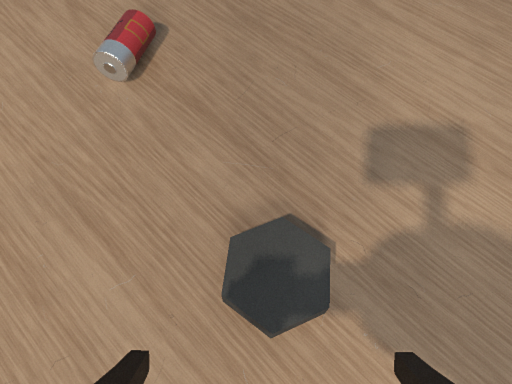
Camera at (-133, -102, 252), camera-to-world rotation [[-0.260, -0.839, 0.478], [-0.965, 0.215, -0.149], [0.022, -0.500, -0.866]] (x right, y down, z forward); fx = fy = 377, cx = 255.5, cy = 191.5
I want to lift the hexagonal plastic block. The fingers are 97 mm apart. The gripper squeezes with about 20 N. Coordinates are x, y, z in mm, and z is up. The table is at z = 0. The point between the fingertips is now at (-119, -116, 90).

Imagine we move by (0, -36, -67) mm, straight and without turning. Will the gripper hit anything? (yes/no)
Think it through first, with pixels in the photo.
Path of the gripper's tip: (272, 360) to (326, 356)
Height above the table: 90 mm to 23 mm
Nothing is in the way.
Answer: no

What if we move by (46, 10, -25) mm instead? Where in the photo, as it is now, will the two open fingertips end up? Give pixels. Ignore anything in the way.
(129, 275) and (320, 277)

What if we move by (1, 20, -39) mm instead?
(125, 379) and (328, 380)

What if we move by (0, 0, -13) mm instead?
(156, 363) and (384, 364)

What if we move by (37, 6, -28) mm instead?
(139, 293) and (332, 295)

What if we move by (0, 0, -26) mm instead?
(162, 366) and (375, 367)

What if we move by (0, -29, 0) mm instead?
(221, 339) and (458, 341)
